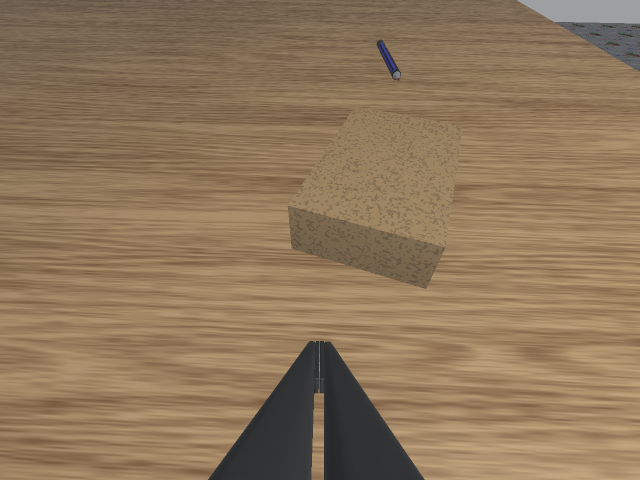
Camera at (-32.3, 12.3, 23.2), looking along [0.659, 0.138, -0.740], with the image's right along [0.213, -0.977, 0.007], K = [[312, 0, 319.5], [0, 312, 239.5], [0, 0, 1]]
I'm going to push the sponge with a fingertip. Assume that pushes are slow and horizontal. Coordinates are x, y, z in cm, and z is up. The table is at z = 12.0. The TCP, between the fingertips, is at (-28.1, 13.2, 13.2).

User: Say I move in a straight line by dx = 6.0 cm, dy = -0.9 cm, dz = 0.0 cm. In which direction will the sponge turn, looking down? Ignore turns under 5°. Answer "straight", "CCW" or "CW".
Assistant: straight
